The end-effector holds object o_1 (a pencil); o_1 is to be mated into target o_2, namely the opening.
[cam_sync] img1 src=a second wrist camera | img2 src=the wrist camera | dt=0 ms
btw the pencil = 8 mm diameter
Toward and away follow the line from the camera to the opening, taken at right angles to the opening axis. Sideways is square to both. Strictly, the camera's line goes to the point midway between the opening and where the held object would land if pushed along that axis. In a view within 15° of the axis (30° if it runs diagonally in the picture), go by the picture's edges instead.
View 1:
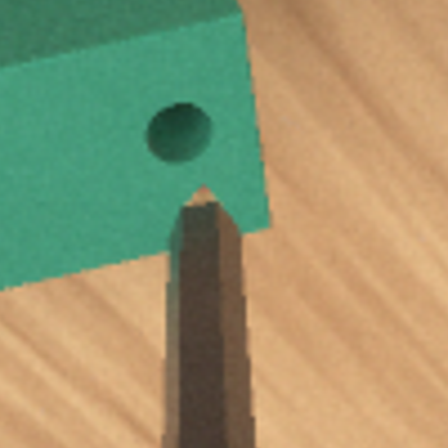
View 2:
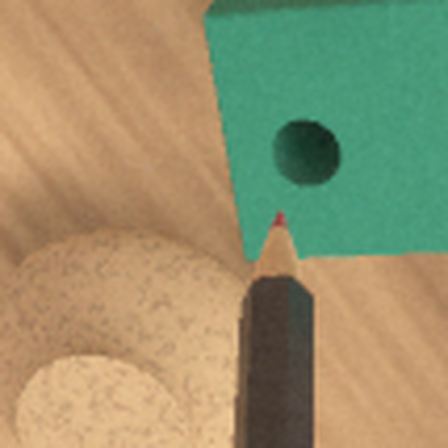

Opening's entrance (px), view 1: [179, 133]
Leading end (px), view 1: [203, 189]
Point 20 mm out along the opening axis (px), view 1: [210, 222]
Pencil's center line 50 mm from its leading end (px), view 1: [207, 370]
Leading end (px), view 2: [279, 214]
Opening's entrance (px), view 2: [306, 153]
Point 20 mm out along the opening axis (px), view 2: [270, 224]
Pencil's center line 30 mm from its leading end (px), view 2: [274, 401]
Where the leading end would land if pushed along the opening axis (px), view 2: [305, 163]
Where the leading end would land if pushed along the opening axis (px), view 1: [180, 125]
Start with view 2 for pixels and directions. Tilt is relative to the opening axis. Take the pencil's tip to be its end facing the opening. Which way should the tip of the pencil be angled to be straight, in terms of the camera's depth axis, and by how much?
Away from the camera, 8°
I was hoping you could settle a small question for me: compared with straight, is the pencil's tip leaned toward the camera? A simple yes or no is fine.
Yes
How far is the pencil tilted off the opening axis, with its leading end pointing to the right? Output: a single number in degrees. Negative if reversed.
-15
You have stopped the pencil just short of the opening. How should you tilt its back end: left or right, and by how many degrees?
Left, 15°
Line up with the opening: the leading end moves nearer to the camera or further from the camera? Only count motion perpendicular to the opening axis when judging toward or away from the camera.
Nearer
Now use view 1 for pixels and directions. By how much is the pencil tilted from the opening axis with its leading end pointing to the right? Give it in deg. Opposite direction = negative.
6
